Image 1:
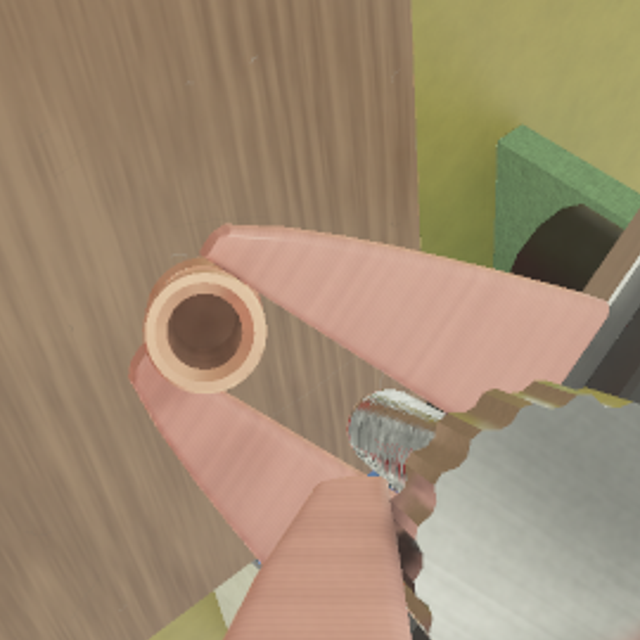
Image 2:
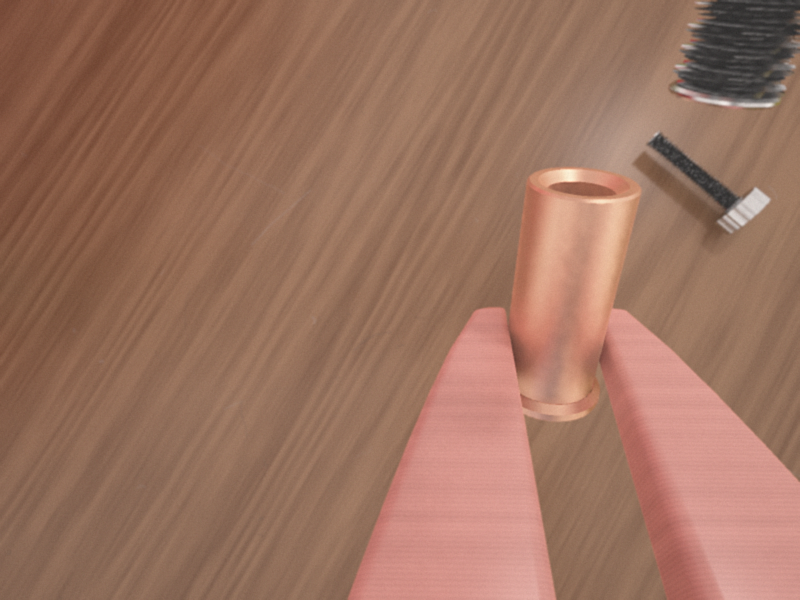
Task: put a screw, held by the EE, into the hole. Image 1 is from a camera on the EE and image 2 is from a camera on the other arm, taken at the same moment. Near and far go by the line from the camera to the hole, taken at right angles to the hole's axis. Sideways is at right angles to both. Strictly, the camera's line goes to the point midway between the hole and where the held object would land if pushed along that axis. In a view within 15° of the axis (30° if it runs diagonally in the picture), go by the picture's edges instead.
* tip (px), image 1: [384, 427]
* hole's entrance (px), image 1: [204, 332]
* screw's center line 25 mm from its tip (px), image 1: [439, 465]
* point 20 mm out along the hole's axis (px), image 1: [204, 343]
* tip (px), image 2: [721, 97]
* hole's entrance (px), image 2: [583, 181]
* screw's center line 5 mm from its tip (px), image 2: [742, 39]
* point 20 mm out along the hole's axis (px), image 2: [610, 36]
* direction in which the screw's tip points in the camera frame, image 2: [-0.03, 0.82, 0.57]
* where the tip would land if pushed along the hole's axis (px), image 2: [674, 250]
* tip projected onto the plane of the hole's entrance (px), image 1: [367, 410]
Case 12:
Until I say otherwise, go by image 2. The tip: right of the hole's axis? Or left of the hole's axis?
right
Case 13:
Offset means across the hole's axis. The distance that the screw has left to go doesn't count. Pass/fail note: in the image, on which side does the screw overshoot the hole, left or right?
Right
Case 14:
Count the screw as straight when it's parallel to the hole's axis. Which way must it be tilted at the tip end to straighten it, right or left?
right
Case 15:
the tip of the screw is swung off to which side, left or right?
left
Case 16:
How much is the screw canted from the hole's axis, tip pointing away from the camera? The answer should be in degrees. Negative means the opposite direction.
3
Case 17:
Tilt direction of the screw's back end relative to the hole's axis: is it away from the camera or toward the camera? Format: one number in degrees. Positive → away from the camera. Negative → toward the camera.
-3
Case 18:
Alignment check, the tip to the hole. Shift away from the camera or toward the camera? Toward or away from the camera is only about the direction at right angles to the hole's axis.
away
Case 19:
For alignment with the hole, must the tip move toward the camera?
no
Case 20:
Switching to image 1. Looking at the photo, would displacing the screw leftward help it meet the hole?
Yes
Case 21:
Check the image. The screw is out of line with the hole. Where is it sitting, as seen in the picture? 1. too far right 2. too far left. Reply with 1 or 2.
1
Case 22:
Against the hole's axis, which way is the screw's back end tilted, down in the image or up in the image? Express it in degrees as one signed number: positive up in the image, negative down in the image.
0
